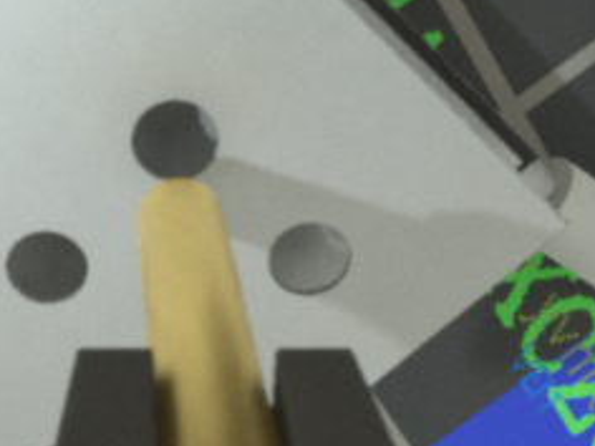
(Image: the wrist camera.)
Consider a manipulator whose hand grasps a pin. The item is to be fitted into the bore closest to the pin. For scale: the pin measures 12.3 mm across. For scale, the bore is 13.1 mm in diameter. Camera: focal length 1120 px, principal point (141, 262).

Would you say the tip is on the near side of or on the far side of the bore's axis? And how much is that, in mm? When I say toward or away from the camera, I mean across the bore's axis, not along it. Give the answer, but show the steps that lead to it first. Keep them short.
Tip at (178, 213), bore at (175, 141)
Gap along the axis ≈ 12.5 mm
Pushed straight in, it lands at (176, 178)
Its miss has a component of 36.8 px to the far side
Scale that way ≈ 6.14 px/mm
Offset = 36.8 / 6.14 = 6.0 mm
=> Far side, 6.0 mm
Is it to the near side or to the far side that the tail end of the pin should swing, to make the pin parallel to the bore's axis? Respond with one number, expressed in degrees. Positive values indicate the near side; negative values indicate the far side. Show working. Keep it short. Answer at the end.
If it were straight, the pin would be seen about 26° from end-on
It's seen about 26° from end-on
Its tail end leans 26 - 26 = 0°
=> 0
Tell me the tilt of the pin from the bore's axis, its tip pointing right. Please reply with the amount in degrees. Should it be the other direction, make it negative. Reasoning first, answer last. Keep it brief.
Tip at (178, 213)
50 mm back along its center line: (213, 425)
If it were straight, that would be at (193, 425)
The difference has a component of 19.8 px right
At about 9.76 px/mm, that's 19.8 / 9.76 = 2.0 mm
Its tail end leans asin(2.0 / 50) = 2° that way, so its tip points left
=> -2
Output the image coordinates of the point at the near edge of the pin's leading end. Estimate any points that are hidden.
(176, 183)
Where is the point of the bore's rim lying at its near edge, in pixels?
(172, 99)
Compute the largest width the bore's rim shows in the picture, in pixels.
88 px
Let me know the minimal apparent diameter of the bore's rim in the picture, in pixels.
81 px
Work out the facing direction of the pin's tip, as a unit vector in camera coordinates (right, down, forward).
[-0.04, -0.47, 0.88]
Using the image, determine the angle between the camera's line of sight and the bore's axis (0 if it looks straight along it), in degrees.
22 deg
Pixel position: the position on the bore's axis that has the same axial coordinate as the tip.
(177, 175)
